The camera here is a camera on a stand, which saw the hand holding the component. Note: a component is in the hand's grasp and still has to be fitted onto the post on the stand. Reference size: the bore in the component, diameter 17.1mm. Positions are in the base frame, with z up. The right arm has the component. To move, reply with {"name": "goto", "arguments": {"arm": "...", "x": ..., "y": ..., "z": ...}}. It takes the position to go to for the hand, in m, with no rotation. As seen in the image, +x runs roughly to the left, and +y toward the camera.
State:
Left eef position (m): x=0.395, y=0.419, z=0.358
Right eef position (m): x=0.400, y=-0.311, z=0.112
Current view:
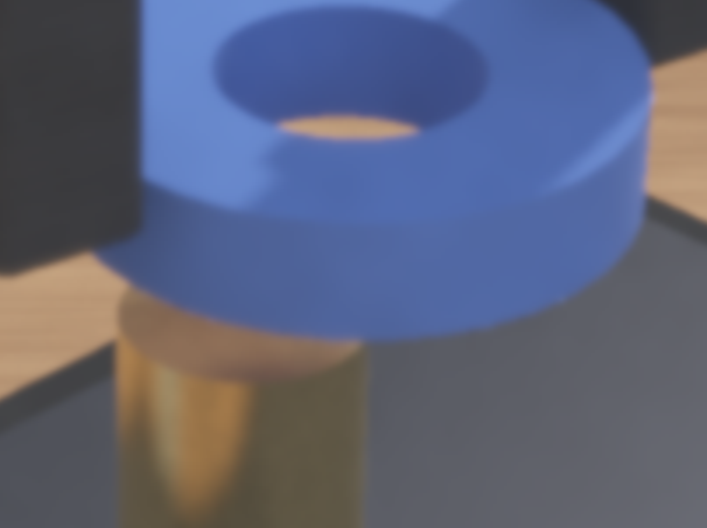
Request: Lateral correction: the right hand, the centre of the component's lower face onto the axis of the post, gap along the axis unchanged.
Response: {"name": "goto", "arguments": {"arm": "right", "x": 0.406, "y": -0.317, "z": 0.112}}
